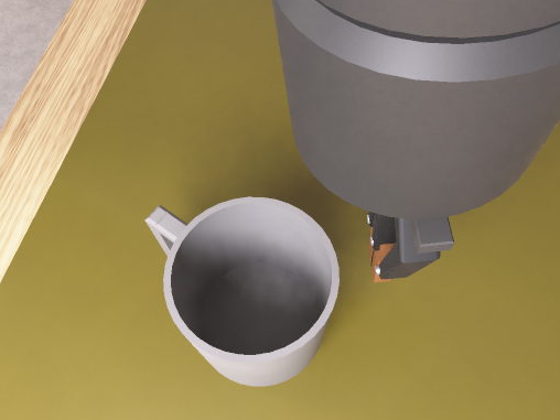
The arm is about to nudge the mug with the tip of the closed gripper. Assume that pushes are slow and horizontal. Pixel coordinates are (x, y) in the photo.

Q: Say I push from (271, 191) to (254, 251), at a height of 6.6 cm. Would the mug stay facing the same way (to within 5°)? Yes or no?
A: Yes
